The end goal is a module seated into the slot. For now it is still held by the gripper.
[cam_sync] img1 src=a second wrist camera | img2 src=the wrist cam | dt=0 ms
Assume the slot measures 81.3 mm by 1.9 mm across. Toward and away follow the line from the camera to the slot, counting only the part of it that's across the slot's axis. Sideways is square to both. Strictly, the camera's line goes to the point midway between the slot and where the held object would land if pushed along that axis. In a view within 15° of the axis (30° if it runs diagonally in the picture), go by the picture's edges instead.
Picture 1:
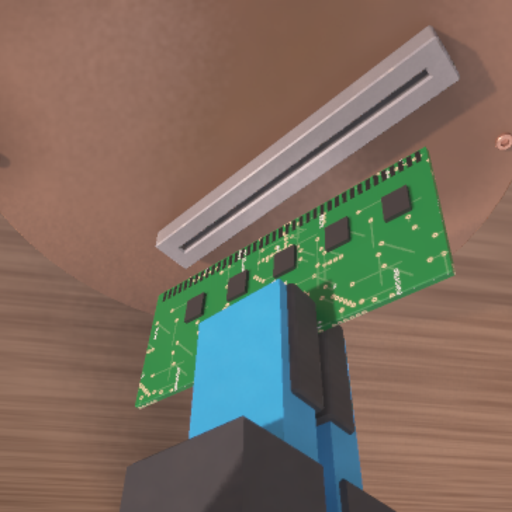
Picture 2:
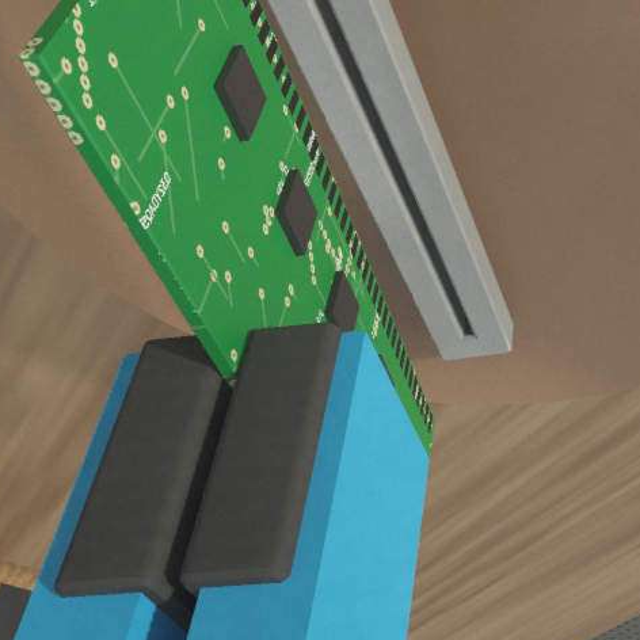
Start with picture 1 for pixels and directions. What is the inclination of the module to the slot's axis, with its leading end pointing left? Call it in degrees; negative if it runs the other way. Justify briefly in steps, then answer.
Leading end at (274, 232)
10 mm back along its center line: (273, 261)
If it were straight, that would be at (275, 260)
The difference has a component of 2.3 px left
At about 4.27 px/mm, that's 2.3 / 4.27 = 0.5 mm
Its tail end leans asin(0.5 / 10) = 3° that way, so its leading end points right
Answer: -3
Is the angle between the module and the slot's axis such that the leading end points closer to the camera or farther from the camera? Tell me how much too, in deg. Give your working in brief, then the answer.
Leading end at (274, 232)
10 mm back along its center line: (273, 261)
If it were straight, that would be at (275, 260)
The difference has a component of 1.0 px farther from the camera
At about 3.14 px/mm, that's 1.0 / 3.14 = 0.3 mm
Its tail end leans asin(0.3 / 10) = 2° that way, so its leading end points closer to the camera
Answer: 2 deg closer
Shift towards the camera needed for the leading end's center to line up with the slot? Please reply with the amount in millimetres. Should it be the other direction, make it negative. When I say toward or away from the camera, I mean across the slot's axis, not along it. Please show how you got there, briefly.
Picture 1: leading end at (274, 232), slot at (288, 173)
Picture 2: leading end at (339, 206), slot at (382, 145)
Let g be the gap along the axis, d the offset away from picture 1's camera, and s the offset to the right in picture 1
s ≈ -4.1 mm
In picture 1 it looks 13.8 mm out along the axis: 0.57 g + 0.82 d + 0.02 s = 13.8
In picture 2 it looks 8.3 mm out along the axis: 0.64 g - 0.11 d + 0.76 s = 8.3
Solving: g = 18.5 mm, d = 4.0 mm
Answer: 4.0
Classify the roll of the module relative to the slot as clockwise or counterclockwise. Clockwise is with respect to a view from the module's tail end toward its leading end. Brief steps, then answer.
Across its leading end, its midline runs from (165, 293) to (419, 152)
Matched to the slot, that would run from (170, 296) to (415, 147)
So it's rolled about 3° clockwise
Answer: Clockwise
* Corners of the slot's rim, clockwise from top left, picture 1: (183, 245), (420, 74), (424, 80), (188, 249)
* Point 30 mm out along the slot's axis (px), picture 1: (293, 251)
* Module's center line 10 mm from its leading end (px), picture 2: (323, 261)
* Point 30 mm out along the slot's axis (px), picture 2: (348, 307)
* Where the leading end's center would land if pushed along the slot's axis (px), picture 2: (362, 110)
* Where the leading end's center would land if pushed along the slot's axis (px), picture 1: (273, 187)
